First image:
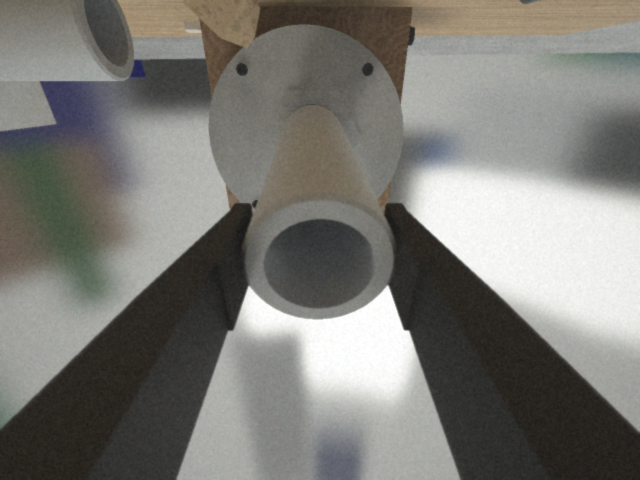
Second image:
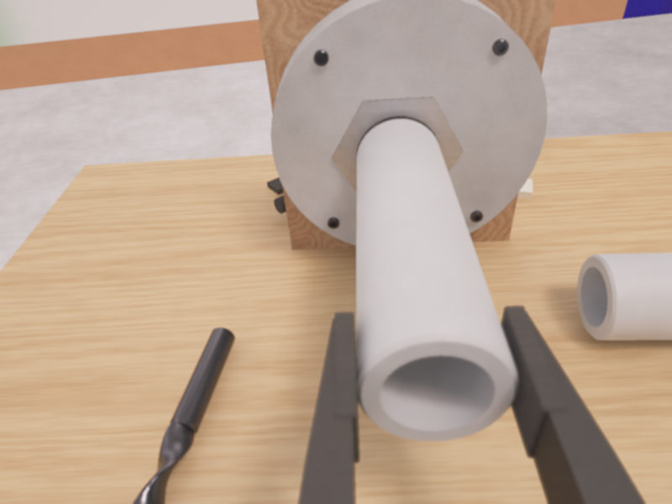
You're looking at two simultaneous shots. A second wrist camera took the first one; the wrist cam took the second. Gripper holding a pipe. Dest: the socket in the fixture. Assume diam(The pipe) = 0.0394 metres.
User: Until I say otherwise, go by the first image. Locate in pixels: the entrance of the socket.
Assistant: (313, 137)

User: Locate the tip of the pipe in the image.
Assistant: (312, 138)

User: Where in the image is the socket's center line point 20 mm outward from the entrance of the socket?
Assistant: (312, 142)

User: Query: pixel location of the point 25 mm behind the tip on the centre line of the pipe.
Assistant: (313, 148)

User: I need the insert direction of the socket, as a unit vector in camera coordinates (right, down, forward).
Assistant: [0.00, -0.49, 0.87]

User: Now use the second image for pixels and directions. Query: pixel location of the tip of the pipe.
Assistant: (398, 159)

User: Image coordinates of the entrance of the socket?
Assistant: (397, 155)

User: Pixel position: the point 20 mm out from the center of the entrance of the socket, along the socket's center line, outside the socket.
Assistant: (401, 175)

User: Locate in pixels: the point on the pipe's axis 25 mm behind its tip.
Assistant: (402, 183)

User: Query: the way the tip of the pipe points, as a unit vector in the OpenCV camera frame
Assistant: [0.04, -0.57, 0.82]

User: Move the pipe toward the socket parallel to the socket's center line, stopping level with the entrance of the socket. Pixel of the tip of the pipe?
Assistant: (397, 155)

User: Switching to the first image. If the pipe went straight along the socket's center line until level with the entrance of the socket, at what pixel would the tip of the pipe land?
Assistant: (313, 137)

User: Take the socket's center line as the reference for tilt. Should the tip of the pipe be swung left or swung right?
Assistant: It should be swung right.

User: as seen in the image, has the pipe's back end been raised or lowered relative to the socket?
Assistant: it's been lowered.

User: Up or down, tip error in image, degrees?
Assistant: Up 4°

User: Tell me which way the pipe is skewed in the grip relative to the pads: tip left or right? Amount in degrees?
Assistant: Left, 2°

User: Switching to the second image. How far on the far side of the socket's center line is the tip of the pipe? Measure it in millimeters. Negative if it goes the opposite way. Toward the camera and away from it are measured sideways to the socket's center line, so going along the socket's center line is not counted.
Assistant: 0.1

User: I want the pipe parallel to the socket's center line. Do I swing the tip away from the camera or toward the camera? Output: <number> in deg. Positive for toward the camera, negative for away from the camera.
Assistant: 4

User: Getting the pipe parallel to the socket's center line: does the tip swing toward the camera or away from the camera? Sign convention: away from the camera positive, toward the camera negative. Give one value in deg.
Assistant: -4
